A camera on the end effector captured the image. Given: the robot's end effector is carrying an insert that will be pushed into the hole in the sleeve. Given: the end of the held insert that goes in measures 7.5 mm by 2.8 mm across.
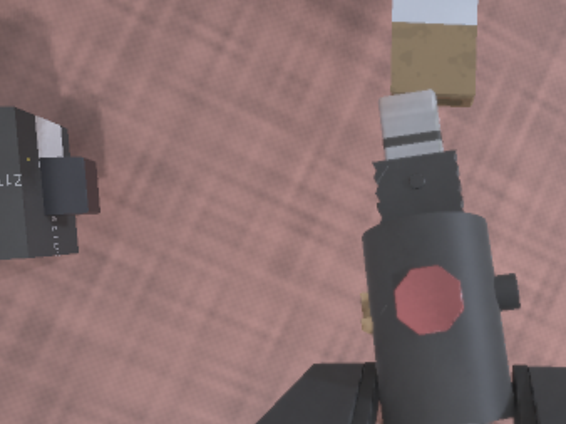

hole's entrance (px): (432,101)
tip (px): (407,98)
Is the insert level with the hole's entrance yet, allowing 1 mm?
yes
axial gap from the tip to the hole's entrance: 0.10 cm
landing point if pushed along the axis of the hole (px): (407,90)
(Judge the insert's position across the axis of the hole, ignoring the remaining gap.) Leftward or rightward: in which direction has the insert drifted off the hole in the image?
Leftward
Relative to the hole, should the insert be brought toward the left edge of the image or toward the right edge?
It should be brought toward the right edge.
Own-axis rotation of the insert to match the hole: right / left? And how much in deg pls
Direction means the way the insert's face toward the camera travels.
right, 4.9°
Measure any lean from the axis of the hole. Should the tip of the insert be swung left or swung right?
It should be swung right.
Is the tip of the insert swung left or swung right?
It's swung left.
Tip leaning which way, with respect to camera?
Away from the camera.
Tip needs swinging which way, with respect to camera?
Toward the camera.
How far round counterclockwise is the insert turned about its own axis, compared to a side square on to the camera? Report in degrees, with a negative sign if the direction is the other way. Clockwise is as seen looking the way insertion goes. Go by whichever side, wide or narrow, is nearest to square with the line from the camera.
4.1
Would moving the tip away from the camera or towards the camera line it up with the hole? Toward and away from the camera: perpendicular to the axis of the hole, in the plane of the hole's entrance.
away
